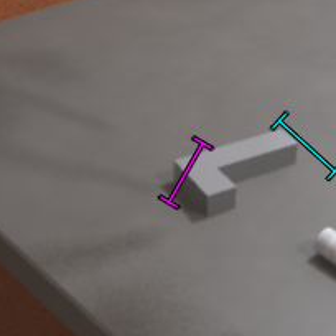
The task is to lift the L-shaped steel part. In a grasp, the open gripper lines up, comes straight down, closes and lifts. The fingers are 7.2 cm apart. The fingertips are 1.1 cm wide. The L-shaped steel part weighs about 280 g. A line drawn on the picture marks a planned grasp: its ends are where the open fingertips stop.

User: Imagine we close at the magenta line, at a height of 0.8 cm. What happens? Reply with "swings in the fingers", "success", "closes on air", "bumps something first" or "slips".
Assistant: slips
